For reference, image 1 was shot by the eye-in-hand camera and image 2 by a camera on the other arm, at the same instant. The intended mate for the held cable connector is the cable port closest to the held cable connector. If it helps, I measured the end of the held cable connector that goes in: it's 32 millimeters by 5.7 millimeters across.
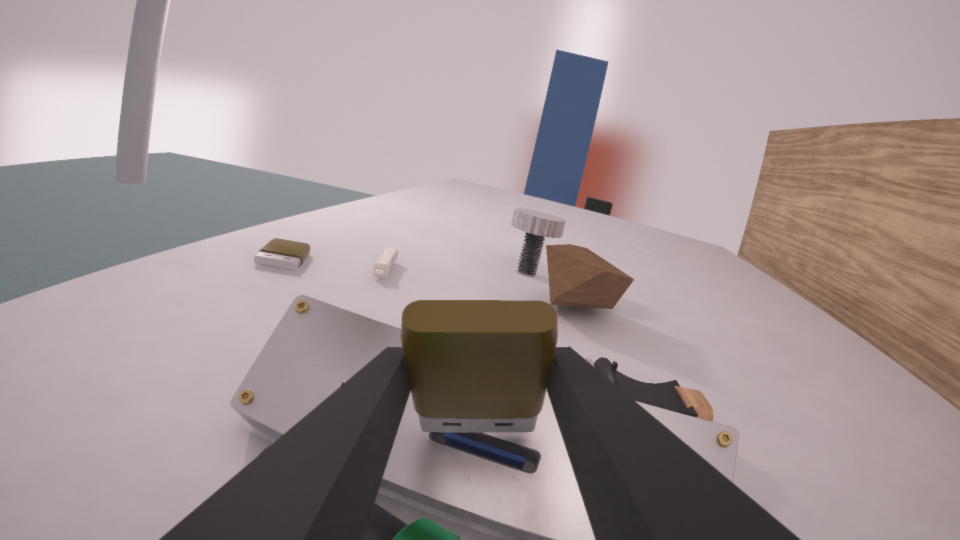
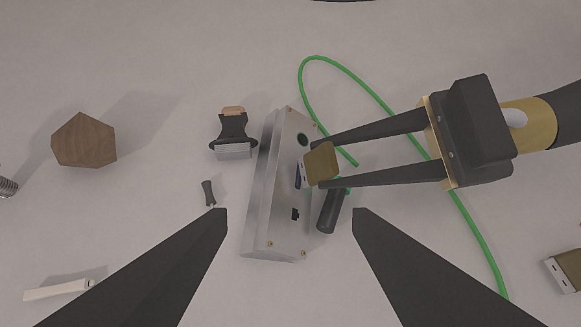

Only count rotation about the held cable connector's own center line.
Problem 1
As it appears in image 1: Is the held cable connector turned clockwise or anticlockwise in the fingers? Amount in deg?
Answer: 0°

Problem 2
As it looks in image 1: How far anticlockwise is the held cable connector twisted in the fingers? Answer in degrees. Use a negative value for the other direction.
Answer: 0

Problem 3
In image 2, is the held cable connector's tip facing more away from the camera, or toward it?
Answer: Away
